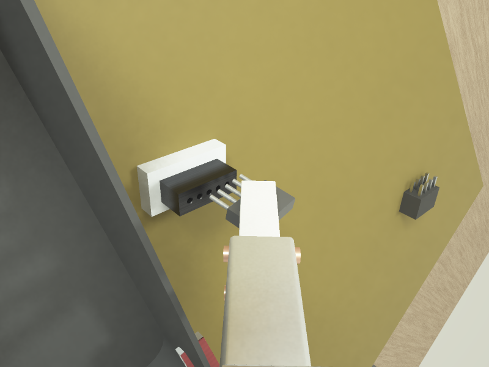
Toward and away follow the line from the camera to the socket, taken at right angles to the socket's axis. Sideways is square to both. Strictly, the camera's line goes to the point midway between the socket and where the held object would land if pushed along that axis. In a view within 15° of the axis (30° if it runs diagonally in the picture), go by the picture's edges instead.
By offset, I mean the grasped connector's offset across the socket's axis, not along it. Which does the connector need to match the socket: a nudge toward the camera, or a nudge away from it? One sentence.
It needs a nudge toward the camera.
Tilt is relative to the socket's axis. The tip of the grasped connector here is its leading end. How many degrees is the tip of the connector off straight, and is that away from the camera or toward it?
16°, toward the camera
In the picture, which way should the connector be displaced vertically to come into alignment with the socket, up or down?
Down
